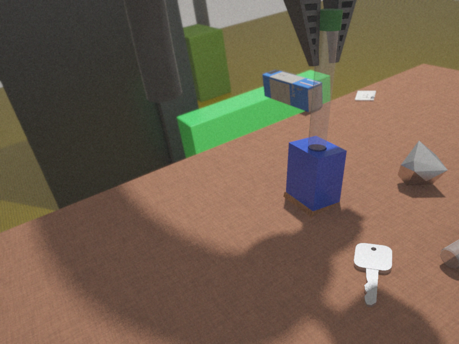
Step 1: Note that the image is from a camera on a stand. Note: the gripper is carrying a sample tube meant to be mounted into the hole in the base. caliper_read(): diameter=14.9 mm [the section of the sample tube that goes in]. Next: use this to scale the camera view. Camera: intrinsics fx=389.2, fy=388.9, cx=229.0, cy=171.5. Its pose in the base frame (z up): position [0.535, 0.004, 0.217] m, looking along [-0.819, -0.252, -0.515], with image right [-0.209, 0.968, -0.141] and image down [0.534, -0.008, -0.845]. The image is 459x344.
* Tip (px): (316, 147)
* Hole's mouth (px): (317, 147)
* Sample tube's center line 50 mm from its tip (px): (322, 89)
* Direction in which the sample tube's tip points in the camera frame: [0.01, 0.89, 0.46]
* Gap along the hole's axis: 0.11 cm
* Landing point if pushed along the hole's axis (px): (316, 148)
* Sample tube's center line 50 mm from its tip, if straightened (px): (322, 89)
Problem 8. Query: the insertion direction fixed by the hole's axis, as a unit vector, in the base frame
[0.10, -0.11, -0.99]
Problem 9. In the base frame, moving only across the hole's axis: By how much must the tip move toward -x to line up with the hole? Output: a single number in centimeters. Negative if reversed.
0.19
